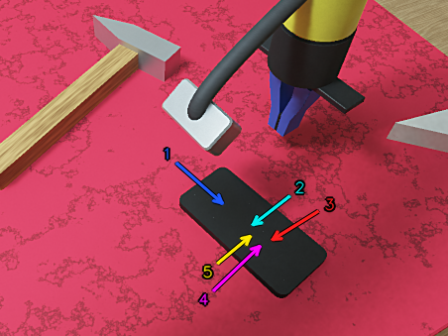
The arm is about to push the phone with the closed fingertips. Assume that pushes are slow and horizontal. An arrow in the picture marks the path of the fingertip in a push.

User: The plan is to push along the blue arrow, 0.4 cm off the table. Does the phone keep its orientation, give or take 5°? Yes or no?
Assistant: Yes
